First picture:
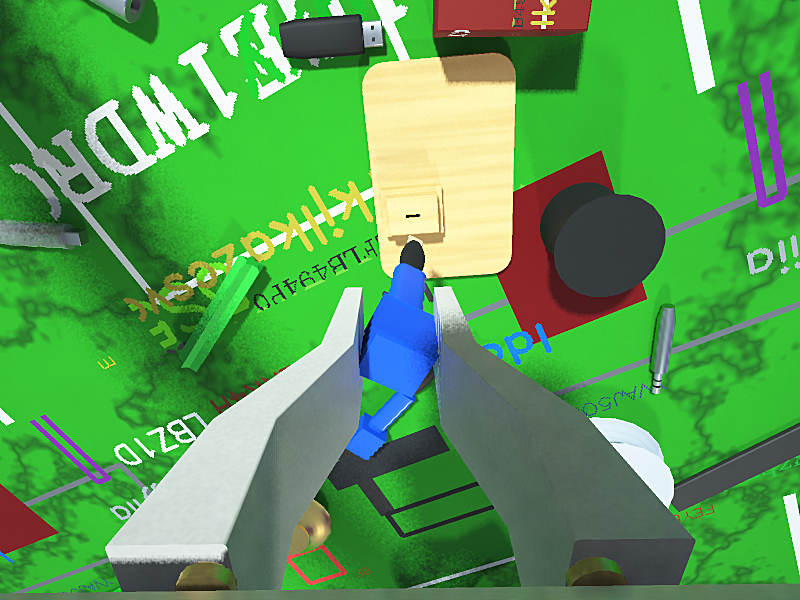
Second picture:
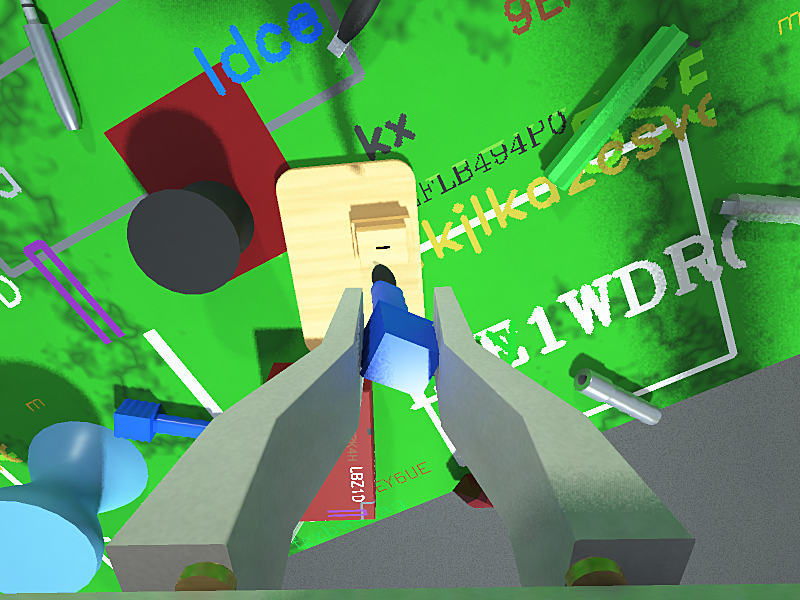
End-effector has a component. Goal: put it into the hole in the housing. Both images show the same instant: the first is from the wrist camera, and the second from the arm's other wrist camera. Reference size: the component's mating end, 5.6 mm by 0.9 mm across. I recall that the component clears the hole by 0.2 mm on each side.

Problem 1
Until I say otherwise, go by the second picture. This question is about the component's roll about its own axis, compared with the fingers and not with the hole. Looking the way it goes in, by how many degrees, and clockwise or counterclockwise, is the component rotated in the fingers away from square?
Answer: It's rotated 26.1° clockwise away from square.
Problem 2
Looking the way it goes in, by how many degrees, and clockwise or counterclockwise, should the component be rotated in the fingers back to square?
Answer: It should be rotated 26.1° counterclockwise back to square.
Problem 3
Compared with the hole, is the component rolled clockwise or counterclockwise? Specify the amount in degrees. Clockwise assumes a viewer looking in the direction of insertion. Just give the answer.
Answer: Clockwise, 30.6°
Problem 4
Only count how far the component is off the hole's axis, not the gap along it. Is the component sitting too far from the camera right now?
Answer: No
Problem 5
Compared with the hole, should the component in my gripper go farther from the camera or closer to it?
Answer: It should go farther from the camera.
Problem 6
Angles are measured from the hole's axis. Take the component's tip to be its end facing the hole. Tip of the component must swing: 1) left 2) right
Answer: 2
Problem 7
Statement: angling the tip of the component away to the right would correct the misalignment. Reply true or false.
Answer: true
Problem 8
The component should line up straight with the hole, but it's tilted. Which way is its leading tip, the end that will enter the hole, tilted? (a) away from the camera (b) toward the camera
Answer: a
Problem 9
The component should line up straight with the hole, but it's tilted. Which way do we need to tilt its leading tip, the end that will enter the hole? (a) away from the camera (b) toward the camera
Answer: b
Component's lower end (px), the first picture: (415, 239)
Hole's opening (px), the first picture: (412, 215)
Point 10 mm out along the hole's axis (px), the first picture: (412, 223)
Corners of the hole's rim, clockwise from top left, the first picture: (405, 215), (420, 213), (420, 216), (405, 218)
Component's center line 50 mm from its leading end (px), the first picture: (403, 312)
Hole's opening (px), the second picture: (382, 247)
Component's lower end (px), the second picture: (380, 264)
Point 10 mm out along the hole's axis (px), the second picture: (382, 255)
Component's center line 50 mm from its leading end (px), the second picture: (393, 321)
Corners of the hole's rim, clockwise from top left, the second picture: (375, 246), (390, 245), (390, 248), (375, 249)
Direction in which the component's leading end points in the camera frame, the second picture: [-0.11, -0.36, 0.93]
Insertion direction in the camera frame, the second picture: [-0.03, -0.41, 0.91]
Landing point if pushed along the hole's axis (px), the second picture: (380, 244)
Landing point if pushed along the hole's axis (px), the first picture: (415, 219)
